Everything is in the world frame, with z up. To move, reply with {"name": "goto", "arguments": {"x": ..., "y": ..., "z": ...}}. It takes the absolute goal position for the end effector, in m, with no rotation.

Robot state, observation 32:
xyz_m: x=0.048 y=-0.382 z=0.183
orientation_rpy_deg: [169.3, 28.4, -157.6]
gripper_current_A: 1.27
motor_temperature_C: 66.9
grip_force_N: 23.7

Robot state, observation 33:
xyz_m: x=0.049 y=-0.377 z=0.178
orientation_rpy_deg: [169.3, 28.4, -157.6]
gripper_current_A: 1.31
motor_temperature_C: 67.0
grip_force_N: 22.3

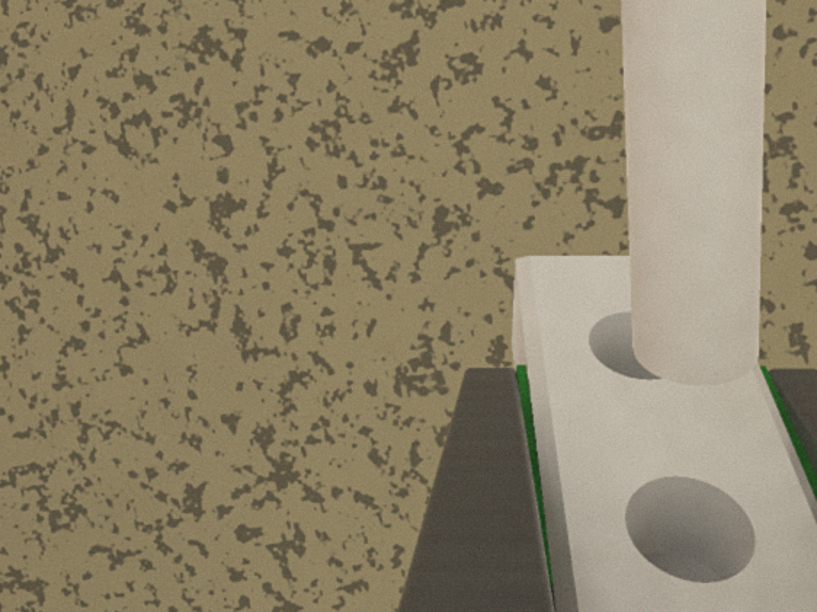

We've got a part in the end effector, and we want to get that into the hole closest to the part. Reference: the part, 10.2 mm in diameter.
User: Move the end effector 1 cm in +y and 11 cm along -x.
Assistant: {"name": "goto", "arguments": {"x": -0.061, "y": -0.367, "z": 0.178}}
